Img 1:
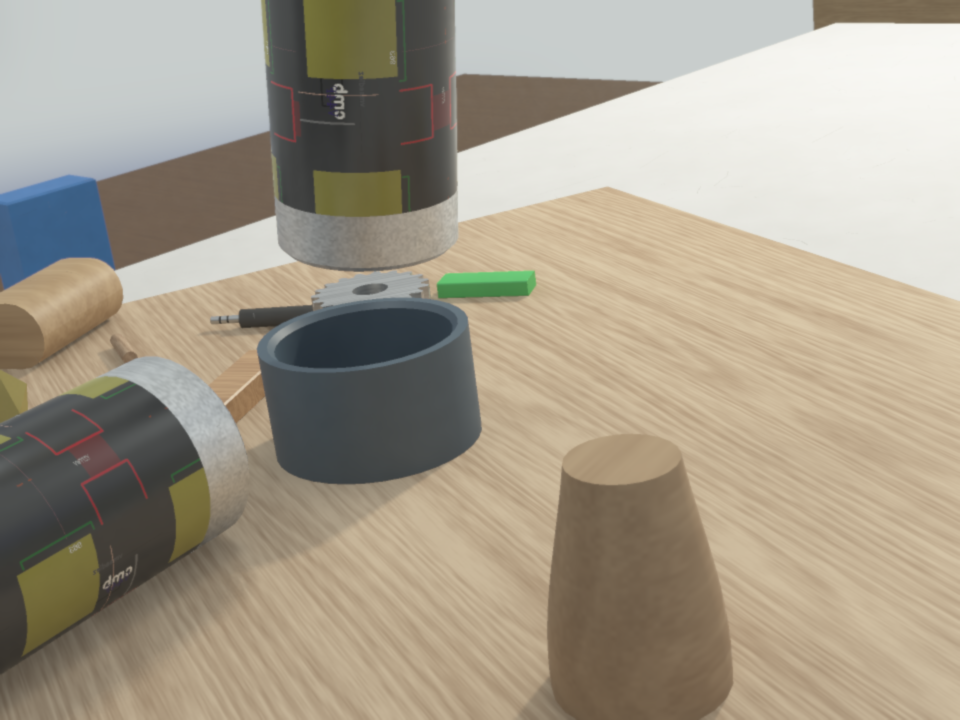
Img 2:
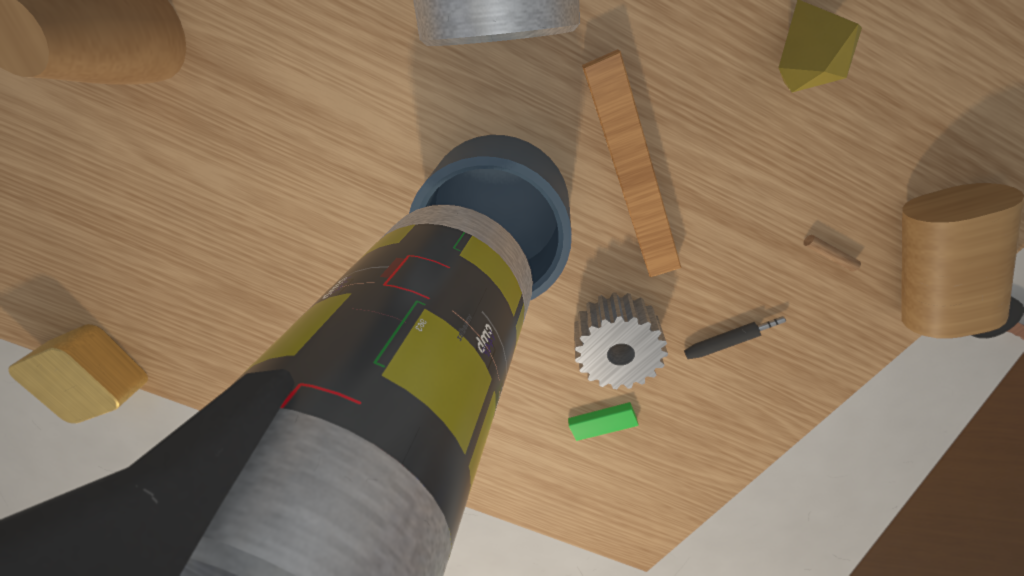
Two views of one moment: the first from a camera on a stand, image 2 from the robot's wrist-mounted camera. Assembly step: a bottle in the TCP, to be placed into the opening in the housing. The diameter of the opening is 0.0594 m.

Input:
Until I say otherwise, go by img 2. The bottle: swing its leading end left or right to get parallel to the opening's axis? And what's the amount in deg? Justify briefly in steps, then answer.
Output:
Leading end at [456, 276]
50 mm back along its center line: [404, 362]
If it were straight, that would be at [424, 361]
The difference has a component of 19.6 px left
At about 3.58 px/mm, that's 19.6 / 3.58 = 5.5 mm
Its rear end leans asin(5.5 / 50) = 6° that way, so its leading end points right
=> 6° left

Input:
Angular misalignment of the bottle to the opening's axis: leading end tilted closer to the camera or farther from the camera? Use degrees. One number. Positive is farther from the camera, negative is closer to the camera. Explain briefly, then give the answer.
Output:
Leading end at [456, 276]
50 mm back along its center line: [404, 362]
If it were straight, that would be at [424, 361]
The difference has a component of 8.1 px farther from the camera
At about 2.7 px/mm, that's 8.1 / 2.7 = 3.0 mm
Its rear end leans asin(3.0 / 50) = 3° that way, so its leading end points closer to the camera
=> -3

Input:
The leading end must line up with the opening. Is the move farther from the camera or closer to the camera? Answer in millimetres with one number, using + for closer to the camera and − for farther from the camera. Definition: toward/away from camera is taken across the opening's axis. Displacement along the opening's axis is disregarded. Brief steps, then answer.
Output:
Img 2: leading end at [456, 276], opening at [488, 239]
Img 1: leading end at [368, 242], opening at [362, 332]
Let g be the gap along the axis, d the offset away from img 2's camera, and s the offset to the right in img 2
s ≈ -7.3 mm
In img 2 it looks 16.5 mm out along the axis: 0.43 g + 0.9 d + 0.04 s = 16.5
In img 1 it looks 28.2 mm out along the axis: 0.95 g + 0.13 d + 0.29 s = 28.2
Solving: g = 31.4 mm, d = 3.6 mm
=> 3.6
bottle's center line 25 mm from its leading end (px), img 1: [365, 166]
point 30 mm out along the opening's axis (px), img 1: [349, 245]
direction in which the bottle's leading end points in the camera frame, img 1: [0.01, 0.91, 0.41]
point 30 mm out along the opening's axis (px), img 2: [478, 272]
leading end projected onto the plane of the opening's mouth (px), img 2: [469, 241]
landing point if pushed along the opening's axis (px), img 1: [382, 334]
